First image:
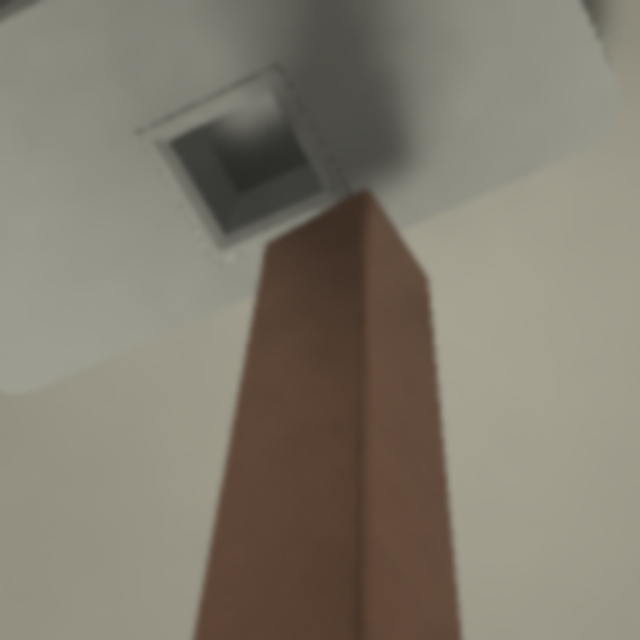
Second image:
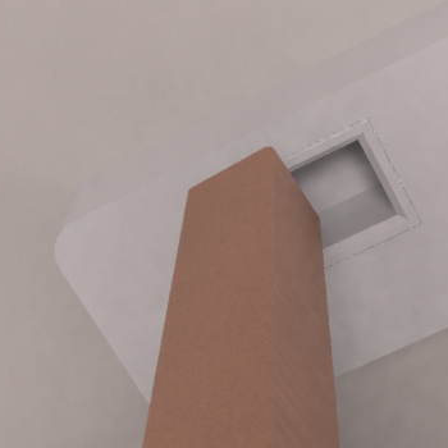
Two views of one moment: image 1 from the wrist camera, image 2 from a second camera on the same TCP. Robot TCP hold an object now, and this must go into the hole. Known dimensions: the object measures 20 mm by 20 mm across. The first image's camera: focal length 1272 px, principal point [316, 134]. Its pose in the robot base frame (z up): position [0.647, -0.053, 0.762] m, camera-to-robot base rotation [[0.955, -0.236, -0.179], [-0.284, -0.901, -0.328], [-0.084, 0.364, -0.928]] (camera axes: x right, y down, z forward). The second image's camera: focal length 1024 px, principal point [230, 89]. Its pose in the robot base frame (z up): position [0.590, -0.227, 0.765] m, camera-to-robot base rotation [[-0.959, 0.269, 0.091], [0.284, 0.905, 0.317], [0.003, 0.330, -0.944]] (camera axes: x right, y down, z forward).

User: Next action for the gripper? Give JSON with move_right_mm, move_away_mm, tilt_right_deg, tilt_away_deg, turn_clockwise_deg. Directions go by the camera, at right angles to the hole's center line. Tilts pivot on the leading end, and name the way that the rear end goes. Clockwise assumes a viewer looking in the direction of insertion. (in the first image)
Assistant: {"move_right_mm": -20.0, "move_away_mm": -3.5, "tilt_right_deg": -2, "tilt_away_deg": 1, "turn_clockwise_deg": 4}
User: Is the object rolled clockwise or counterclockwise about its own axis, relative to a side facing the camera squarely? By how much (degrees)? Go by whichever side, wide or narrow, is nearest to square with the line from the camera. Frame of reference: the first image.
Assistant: 34 deg counterclockwise
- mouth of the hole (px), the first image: [245, 169]
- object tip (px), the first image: [347, 265]
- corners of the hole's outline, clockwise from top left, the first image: [165, 144], [268, 94], [325, 194], [223, 240]
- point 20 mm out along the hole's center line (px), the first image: [228, 218]
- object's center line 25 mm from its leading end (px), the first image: [343, 343]
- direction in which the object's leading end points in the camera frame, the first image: [0.04, -0.35, 0.94]
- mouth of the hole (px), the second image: [337, 200]
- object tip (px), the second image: [253, 206]
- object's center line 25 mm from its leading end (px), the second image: [251, 271]
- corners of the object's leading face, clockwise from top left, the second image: [184, 191], [270, 143], [322, 222], [237, 267]
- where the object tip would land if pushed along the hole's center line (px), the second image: [251, 168]
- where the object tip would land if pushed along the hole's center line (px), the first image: [353, 214]
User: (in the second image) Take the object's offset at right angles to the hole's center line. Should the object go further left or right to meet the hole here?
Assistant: right
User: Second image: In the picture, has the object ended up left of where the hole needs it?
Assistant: Yes
